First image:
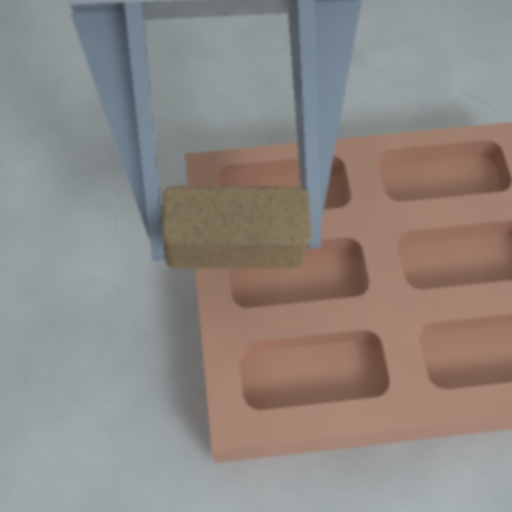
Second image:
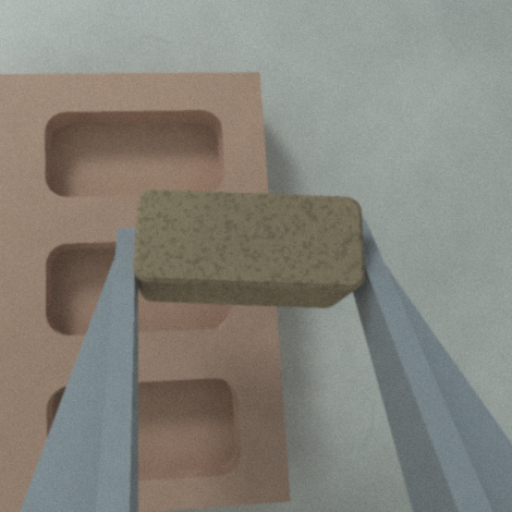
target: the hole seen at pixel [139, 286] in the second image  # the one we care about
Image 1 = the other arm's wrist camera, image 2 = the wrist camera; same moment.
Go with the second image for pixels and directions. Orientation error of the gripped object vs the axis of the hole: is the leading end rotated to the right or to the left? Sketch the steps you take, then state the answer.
Leading end at (239, 264)
20 mm back along its center line: (247, 242)
If it were straight, that would be at (253, 252)
The difference has a component of 5.2 px to the left
At about 4.35 px/mm, that's 5.2 / 4.35 = 1.2 mm
Its rear end leans asin(1.2 / 20) = 3° that way, so its leading end points to the right
Answer: right
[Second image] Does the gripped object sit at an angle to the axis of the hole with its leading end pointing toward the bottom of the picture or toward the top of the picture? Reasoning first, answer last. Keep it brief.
Leading end at (239, 264)
20 mm back along its center line: (247, 242)
If it were straight, that would be at (253, 252)
The difference has a component of 9.7 px toward the top of the picture
At about 4.34 px/mm, that's 9.7 / 4.34 = 2.2 mm
Its rear end leans asin(2.2 / 20) = 6° that way, so its leading end points toward the bottom of the picture
Answer: down
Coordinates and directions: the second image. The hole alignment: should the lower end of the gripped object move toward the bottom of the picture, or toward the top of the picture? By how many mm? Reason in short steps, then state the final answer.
Leading end at (239, 264), hole at (139, 286)
Gap along the axis ≈ 31.7 mm
Pushed straight in, it lands at (223, 278)
Its miss has a component of 7.9 px toward the top of the picture
Scale that way ≈ 3.18 px/mm
Offset = 7.9 / 3.18 = 2.5 mm
Answer: 2.5 mm down
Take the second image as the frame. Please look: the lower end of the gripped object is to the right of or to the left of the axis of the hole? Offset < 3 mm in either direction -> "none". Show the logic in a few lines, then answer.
Leading end at (239, 264), hole at (139, 286)
Gap along the axis ≈ 31.7 mm
Pushed straight in, it lands at (223, 278)
Its miss has a component of 83.3 px to the right
Scale that way ≈ 3.19 px/mm
Offset = 83.3 / 3.19 = 26.1 mm
Answer: right
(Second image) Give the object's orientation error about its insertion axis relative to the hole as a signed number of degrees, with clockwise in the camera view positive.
5°
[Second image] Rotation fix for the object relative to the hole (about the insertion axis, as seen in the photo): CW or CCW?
CCW
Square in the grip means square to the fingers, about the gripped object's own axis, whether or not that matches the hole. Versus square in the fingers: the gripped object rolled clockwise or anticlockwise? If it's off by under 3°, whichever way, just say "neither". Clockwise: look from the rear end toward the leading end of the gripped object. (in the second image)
clockwise
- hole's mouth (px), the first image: (298, 271)
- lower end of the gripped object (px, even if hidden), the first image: (234, 242)
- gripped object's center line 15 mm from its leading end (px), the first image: (235, 225)
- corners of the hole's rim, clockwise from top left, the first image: (226, 249), (359, 235), (372, 295), (233, 309)
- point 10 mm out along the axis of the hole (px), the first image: (299, 260)
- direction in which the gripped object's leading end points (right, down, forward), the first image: [-0.06, 0.31, 0.95]
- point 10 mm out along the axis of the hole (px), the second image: (139, 282)
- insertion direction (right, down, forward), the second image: [-0.08, 0.17, 0.98]
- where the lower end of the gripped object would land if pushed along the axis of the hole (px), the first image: (236, 281)
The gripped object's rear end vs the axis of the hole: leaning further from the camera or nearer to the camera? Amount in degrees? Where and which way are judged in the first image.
6° nearer
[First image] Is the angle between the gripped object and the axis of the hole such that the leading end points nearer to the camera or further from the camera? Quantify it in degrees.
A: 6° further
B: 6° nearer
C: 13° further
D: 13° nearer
A
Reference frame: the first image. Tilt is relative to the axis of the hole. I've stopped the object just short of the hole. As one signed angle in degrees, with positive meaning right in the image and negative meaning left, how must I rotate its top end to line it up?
-4°
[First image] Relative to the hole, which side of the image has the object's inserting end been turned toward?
Left
